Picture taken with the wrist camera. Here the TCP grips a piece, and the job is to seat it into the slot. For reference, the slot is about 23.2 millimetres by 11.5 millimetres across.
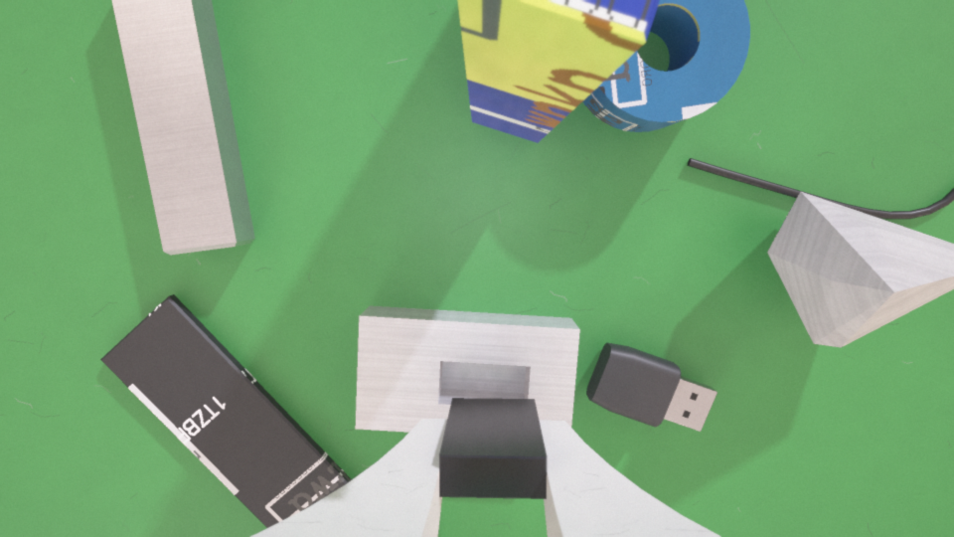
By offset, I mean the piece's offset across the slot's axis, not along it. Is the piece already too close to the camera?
No
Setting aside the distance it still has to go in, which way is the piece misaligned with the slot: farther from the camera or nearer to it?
Farther
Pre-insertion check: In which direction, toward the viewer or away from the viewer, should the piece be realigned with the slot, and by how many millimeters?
Toward the viewer, 4 mm
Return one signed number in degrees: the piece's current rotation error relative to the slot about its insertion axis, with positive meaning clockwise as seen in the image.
-3
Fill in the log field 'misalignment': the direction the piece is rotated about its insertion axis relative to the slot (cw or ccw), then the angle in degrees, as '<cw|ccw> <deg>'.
ccw 3
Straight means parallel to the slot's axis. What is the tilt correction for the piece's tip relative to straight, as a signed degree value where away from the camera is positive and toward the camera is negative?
-2°
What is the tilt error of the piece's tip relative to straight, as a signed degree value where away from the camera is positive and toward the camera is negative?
+2°
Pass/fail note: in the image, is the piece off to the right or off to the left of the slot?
Off to the right
